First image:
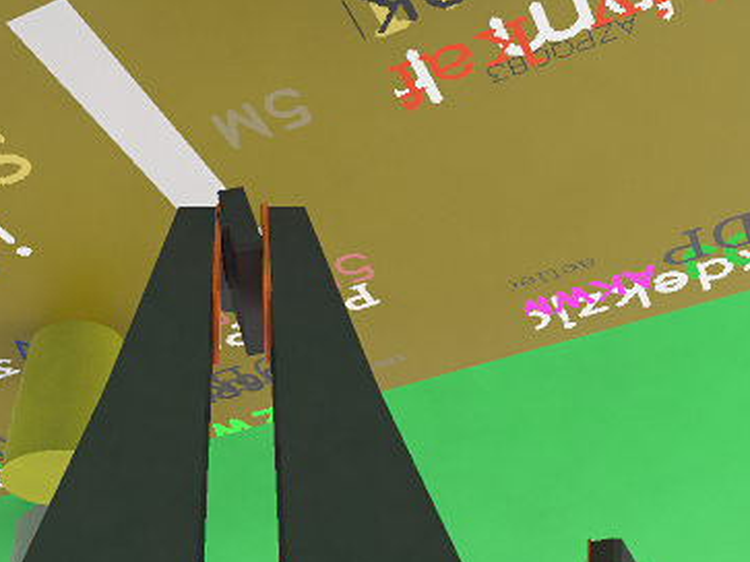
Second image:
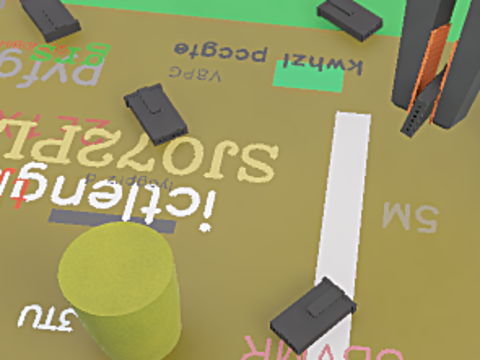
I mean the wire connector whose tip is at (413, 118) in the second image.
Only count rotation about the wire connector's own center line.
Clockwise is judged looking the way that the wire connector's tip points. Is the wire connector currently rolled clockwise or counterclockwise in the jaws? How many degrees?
counterclockwise, 12 deg
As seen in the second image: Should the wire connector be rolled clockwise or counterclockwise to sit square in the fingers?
counterclockwise
